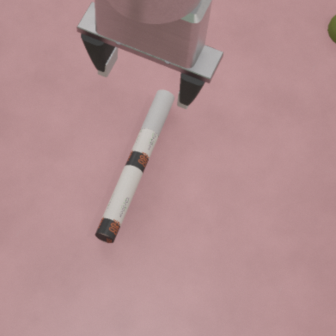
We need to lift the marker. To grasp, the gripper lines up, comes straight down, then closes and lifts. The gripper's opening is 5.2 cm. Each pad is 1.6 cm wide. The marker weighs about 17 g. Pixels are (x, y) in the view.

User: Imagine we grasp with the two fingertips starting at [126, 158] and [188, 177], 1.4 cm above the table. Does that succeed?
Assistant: No.
